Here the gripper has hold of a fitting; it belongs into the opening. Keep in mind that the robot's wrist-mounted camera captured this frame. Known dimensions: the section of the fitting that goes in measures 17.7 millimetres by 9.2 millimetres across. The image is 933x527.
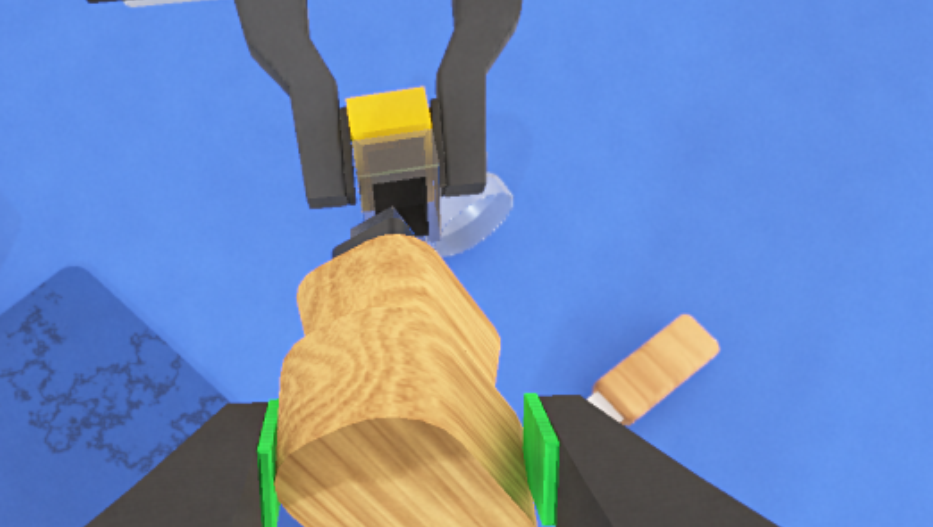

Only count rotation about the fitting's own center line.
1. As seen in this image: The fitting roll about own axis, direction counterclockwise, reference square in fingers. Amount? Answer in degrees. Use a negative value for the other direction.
32

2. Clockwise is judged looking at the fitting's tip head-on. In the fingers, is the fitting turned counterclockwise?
No

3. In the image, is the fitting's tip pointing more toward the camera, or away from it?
Away

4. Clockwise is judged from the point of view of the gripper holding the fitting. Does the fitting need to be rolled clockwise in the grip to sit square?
Yes
